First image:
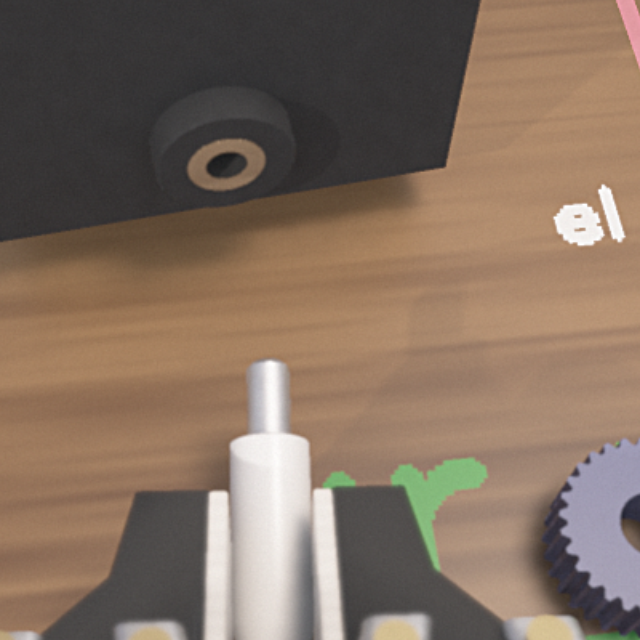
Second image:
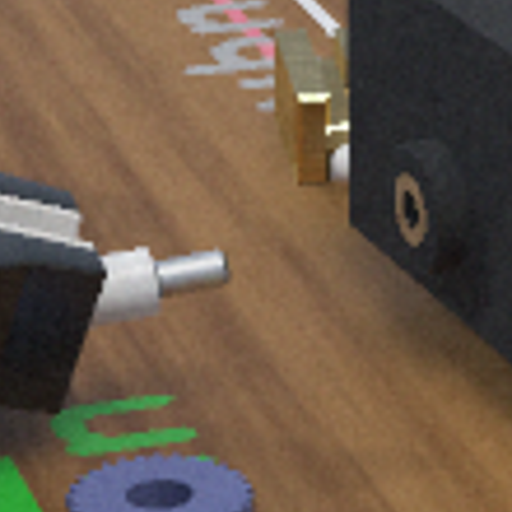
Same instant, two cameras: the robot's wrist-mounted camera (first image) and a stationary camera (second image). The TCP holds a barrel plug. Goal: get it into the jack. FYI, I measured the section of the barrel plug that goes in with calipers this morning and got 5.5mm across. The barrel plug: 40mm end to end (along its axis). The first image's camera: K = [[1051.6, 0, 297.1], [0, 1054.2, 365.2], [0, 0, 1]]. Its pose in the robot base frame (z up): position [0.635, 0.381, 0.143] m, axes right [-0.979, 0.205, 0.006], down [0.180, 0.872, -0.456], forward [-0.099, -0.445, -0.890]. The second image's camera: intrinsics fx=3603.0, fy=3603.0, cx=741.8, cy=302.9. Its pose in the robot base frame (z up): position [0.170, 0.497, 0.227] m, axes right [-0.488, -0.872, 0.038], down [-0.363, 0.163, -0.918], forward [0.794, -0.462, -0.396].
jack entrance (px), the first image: (226, 165)
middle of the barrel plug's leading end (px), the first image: (267, 363)
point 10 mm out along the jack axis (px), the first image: (239, 224)
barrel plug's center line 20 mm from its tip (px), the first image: (271, 515)
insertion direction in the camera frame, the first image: [-0.20, -0.87, 0.44]
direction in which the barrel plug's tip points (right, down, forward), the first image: [-0.03, -0.93, 0.36]
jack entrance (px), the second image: (410, 209)
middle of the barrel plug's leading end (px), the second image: (227, 266)
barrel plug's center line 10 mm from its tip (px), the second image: (159, 280)
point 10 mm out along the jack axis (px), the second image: (348, 220)
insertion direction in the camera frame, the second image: [0.87, -0.16, 0.46]
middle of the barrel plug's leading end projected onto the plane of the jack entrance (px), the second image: (410, 236)
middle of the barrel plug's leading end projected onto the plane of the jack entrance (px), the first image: (228, 184)
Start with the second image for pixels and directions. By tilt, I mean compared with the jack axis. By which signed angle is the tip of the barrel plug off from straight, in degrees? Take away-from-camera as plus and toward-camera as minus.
-12°
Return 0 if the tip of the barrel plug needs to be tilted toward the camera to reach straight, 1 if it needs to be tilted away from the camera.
1
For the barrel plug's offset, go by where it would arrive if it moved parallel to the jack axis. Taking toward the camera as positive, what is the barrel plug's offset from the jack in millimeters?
-1.7 mm
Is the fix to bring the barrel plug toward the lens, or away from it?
Toward the lens, 1.7 mm.
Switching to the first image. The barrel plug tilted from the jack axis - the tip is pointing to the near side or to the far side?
near side
